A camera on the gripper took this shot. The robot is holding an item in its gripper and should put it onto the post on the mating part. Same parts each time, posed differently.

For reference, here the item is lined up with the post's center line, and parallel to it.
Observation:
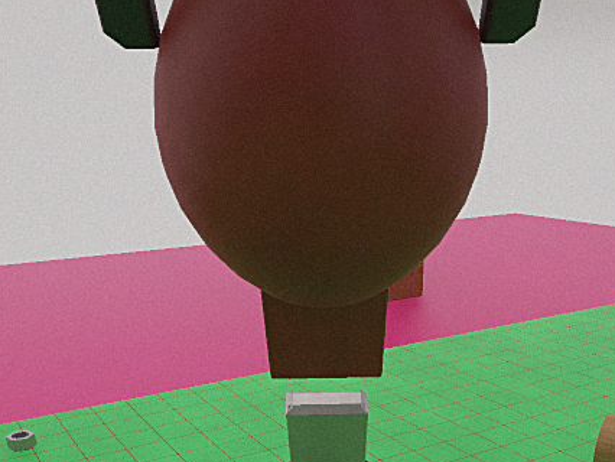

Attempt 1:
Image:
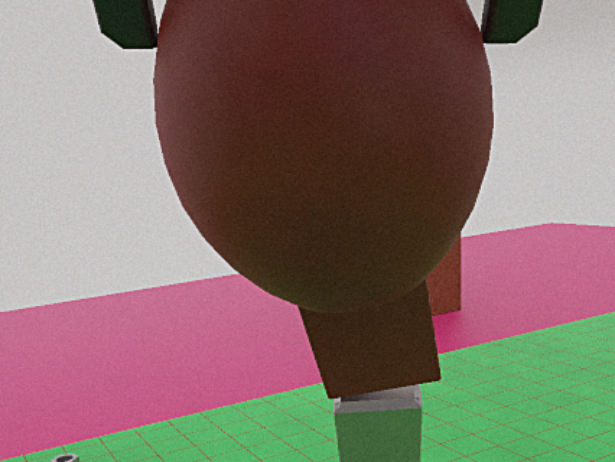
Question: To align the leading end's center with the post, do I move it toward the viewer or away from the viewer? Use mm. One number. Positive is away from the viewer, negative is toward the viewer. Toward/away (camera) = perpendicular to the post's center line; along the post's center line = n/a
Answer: -1.2
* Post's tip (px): (376, 393)

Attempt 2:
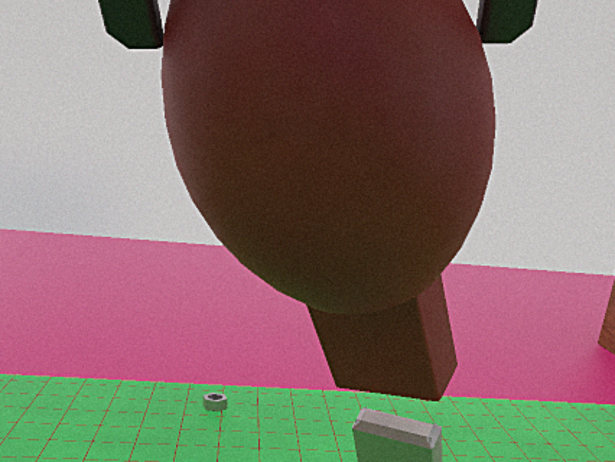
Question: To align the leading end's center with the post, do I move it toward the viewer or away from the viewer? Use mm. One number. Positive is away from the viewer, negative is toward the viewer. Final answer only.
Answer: -1.7
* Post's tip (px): (396, 422)

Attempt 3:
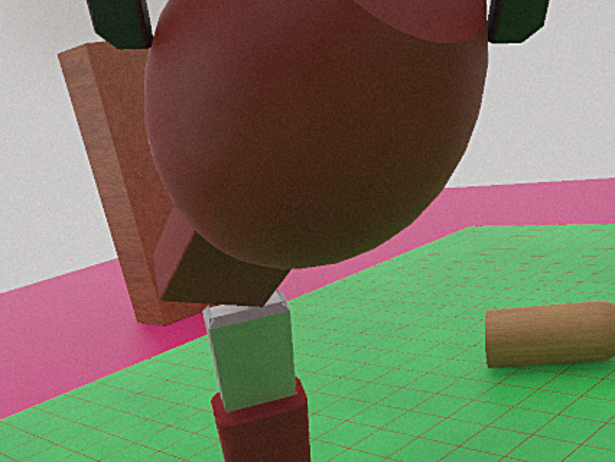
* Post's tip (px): (245, 304)

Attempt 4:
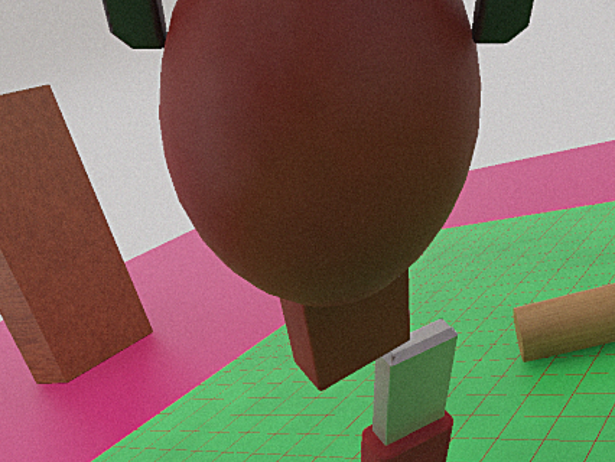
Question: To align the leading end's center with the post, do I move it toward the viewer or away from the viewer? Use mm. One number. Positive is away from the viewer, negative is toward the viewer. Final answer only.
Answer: 9.1
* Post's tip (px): (417, 336)

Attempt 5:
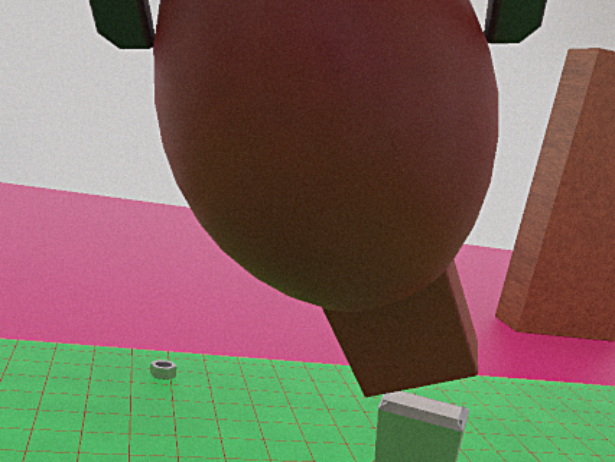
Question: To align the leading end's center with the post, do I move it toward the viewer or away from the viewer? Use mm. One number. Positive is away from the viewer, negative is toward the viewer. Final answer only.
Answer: -0.3
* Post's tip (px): (424, 404)

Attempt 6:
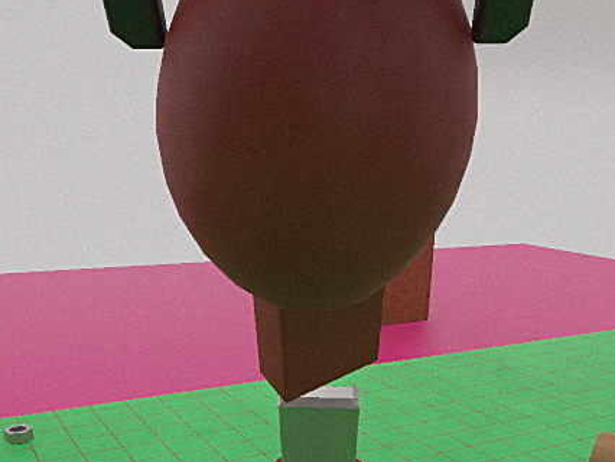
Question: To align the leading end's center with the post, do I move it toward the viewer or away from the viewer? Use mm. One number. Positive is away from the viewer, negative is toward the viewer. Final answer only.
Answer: 4.0
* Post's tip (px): (319, 392)

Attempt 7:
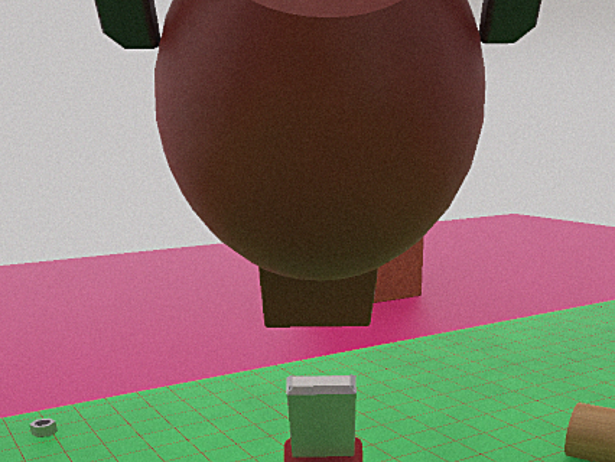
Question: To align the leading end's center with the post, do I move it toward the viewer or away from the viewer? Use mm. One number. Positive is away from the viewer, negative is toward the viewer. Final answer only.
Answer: 7.6
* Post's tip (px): (321, 381)
